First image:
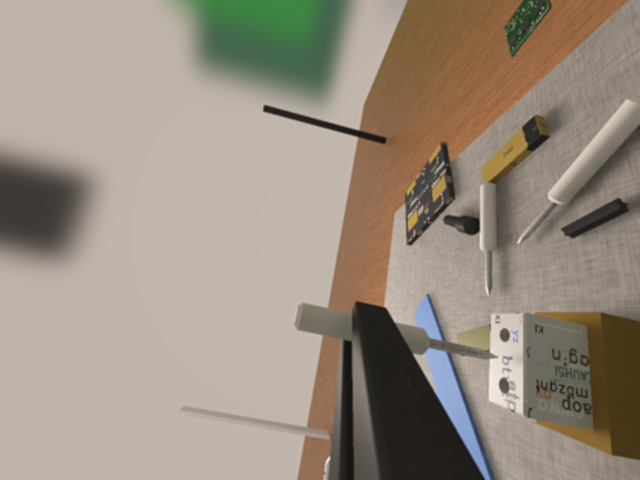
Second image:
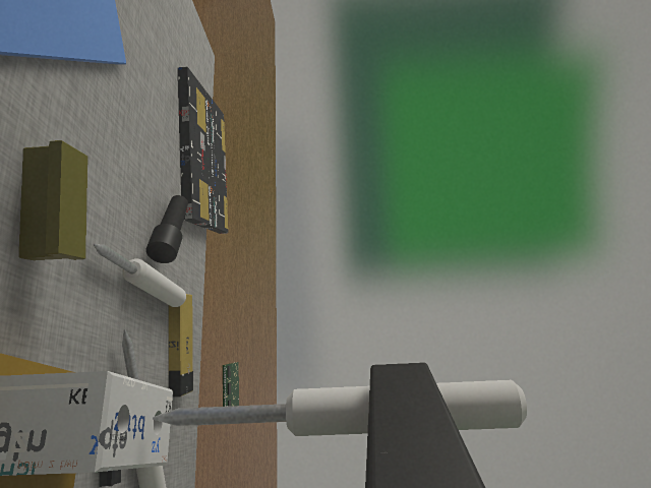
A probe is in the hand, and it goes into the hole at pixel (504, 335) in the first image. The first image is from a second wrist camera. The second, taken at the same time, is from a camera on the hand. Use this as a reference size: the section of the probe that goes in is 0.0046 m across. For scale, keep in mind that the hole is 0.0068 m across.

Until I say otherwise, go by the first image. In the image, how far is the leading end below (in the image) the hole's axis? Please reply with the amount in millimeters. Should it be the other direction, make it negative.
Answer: 11
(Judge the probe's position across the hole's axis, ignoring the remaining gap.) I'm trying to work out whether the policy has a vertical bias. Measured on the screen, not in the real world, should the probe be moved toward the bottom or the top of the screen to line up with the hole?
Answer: Top
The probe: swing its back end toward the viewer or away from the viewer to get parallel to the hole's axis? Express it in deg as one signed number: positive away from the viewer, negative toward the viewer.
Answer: 0
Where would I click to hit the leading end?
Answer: (498,357)
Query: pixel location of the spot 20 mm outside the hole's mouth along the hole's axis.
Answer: (466,326)
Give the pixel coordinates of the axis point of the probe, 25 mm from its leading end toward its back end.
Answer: (449,347)
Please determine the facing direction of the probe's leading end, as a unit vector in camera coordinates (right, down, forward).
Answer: [0.97, 0.23, 0.09]
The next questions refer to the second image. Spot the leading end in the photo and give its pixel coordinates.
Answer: (153,418)
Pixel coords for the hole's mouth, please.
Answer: (158,422)
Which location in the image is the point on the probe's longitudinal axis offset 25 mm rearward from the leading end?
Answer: (242,414)
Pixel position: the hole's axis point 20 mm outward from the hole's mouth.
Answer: (224,419)
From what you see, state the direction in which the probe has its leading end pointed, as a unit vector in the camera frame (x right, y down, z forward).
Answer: [-1.00, 0.06, 0.05]
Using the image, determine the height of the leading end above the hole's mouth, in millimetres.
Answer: 3
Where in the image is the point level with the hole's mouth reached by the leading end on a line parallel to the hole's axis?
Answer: (143,418)
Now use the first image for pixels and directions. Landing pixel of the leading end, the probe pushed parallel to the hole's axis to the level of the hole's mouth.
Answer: (503,358)
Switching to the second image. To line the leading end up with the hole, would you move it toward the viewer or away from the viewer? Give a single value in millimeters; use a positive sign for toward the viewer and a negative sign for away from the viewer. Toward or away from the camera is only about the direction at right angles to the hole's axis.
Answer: -11
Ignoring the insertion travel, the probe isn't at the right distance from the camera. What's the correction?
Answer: Move it farther from the camera.
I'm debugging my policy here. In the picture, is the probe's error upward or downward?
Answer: Upward
